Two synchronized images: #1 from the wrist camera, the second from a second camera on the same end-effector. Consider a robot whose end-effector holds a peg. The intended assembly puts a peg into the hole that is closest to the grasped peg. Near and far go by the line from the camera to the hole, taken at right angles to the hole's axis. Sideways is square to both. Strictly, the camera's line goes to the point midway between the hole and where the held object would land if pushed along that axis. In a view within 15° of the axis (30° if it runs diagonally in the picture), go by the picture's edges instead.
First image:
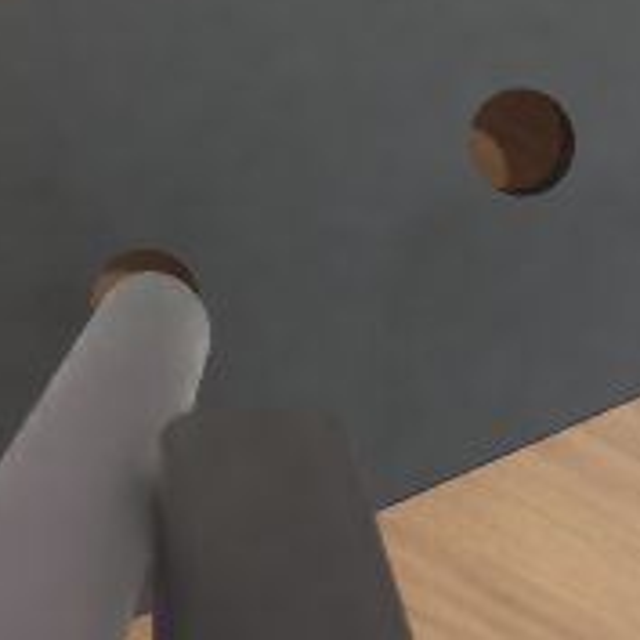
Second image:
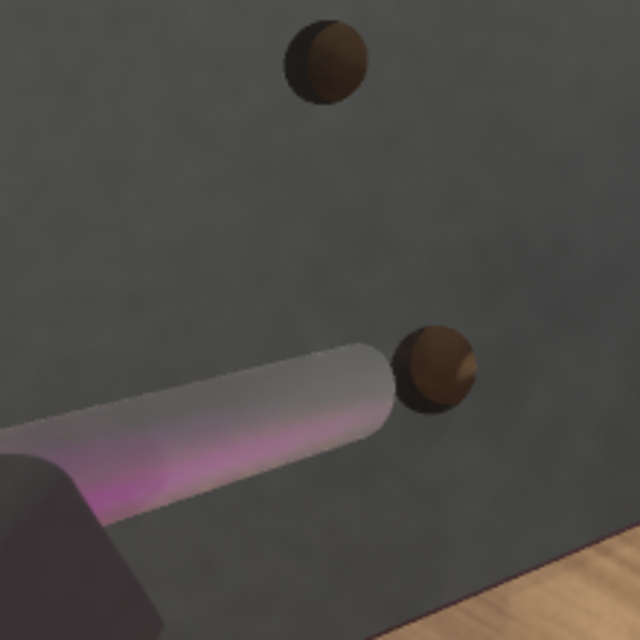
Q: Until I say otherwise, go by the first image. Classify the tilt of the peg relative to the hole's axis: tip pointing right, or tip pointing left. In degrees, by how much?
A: Right, 10°

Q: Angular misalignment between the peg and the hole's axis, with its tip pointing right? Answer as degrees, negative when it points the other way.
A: 10

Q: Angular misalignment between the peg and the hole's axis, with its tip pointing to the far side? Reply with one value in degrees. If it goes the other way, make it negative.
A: 5

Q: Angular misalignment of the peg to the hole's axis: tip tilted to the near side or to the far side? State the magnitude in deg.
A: Far side, 5°

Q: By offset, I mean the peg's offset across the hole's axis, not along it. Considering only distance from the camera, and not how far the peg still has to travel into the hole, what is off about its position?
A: It is too close to the camera

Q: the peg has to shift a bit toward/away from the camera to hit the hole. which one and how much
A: away, 0.7 mm
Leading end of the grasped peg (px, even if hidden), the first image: x=154, y=327
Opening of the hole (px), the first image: x=146, y=304
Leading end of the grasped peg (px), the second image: x=364, y=388
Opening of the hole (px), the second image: x=433, y=369
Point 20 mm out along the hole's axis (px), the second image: x=204, y=470
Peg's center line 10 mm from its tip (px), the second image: x=218, y=431
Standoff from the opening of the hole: 7.2 mm
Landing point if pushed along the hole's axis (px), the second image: x=433, y=359
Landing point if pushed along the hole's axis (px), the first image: x=146, y=291
